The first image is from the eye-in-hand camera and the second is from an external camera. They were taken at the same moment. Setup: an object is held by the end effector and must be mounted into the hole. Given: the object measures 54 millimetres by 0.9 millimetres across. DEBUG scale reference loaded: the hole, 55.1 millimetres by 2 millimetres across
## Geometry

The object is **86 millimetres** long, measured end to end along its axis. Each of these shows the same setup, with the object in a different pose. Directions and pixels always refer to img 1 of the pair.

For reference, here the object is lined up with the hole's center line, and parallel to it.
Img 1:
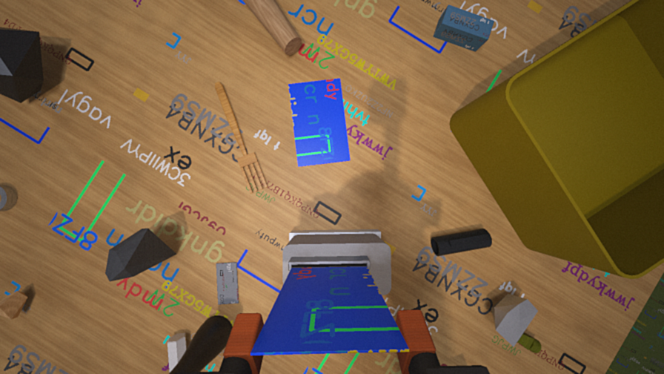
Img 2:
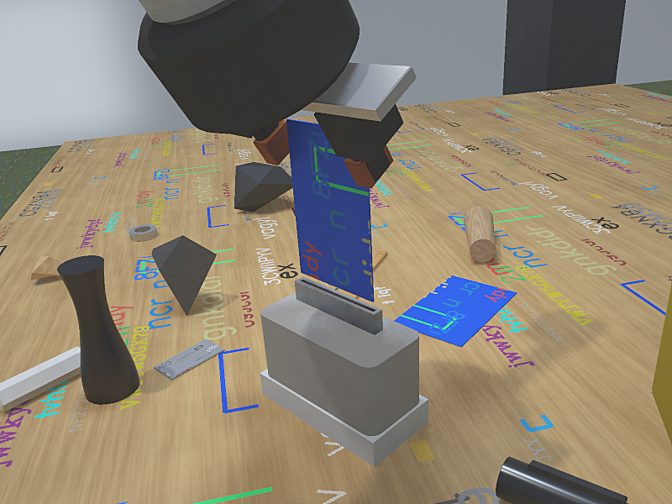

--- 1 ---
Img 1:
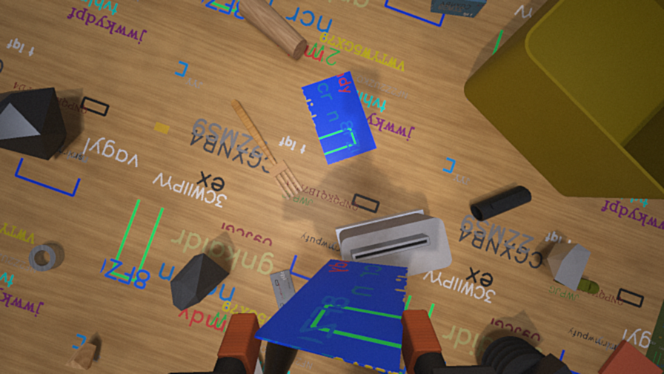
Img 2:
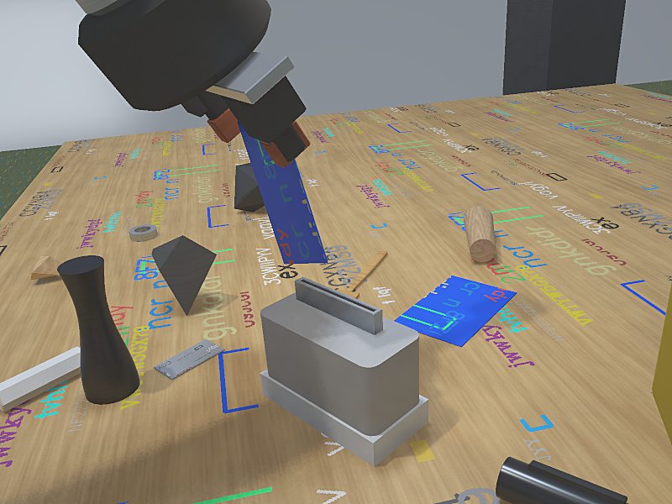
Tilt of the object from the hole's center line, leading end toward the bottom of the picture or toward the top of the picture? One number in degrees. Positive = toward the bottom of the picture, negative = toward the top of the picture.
-4
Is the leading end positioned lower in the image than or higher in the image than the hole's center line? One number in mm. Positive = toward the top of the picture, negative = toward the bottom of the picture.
-6
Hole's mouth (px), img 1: (391, 249)
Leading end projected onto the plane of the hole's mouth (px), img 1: (364, 258)

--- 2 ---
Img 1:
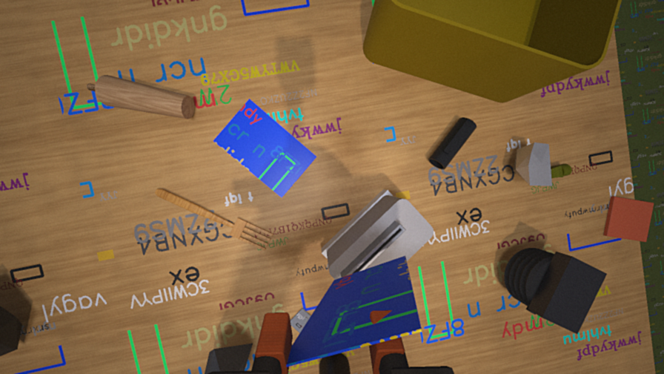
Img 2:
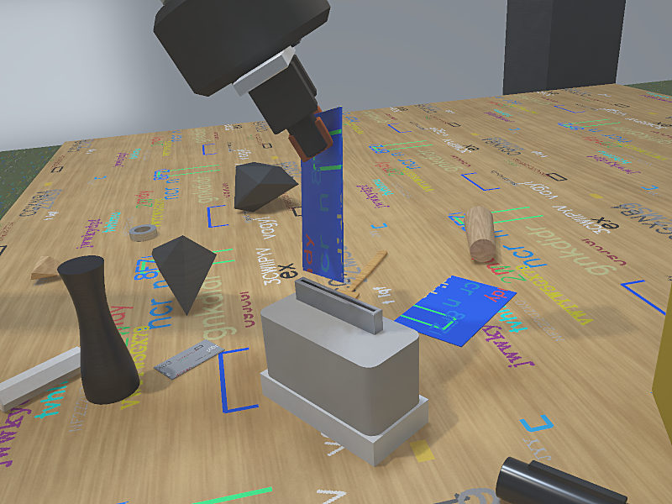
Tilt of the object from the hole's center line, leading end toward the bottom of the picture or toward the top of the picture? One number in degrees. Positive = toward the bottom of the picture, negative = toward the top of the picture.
3
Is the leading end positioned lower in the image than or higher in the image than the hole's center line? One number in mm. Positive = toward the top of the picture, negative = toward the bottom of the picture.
-7
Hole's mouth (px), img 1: (374, 254)
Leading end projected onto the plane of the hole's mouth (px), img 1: (366, 264)
